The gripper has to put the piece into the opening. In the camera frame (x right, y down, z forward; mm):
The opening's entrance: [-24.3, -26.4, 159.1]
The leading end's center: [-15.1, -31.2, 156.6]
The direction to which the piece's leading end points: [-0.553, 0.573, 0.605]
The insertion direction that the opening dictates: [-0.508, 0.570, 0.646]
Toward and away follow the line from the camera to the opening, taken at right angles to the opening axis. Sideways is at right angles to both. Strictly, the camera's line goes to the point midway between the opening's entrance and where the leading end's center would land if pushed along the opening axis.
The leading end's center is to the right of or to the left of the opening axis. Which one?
right
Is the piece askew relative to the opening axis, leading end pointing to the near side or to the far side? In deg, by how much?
near side, 2°
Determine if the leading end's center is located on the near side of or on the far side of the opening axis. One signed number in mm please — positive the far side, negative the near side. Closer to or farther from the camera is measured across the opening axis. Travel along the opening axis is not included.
3
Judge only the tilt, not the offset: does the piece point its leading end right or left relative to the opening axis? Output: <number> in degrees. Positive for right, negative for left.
-3
